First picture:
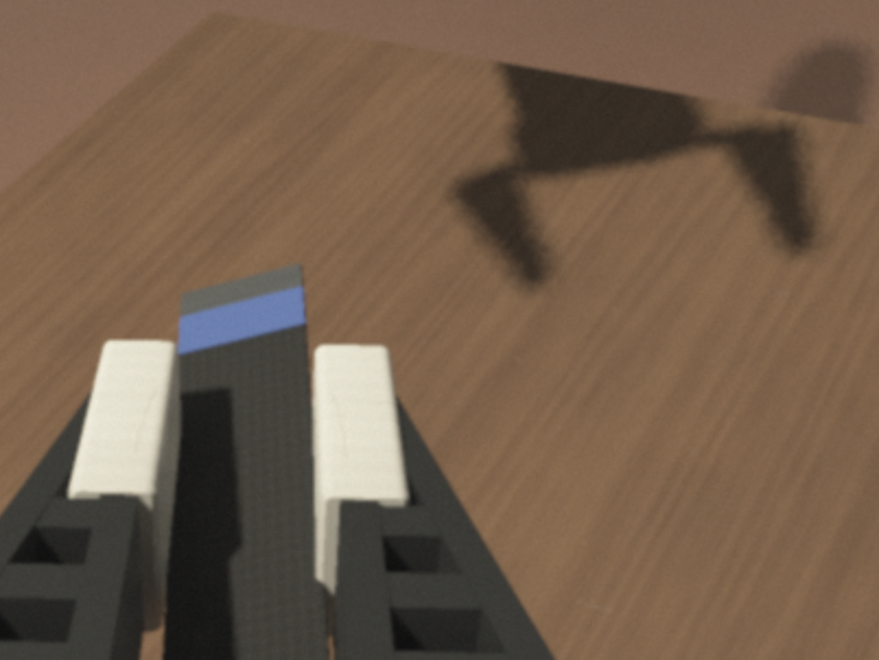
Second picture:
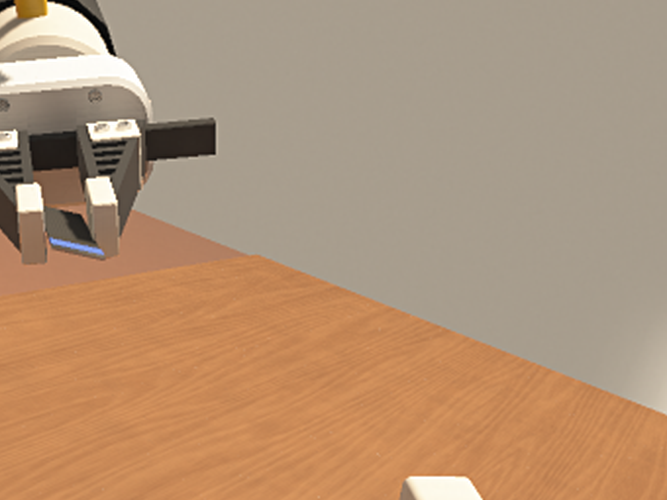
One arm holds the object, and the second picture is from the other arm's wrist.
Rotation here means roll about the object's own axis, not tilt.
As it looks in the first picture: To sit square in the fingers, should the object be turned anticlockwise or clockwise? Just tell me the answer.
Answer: clockwise

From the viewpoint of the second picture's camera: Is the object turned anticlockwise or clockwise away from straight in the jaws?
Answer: clockwise
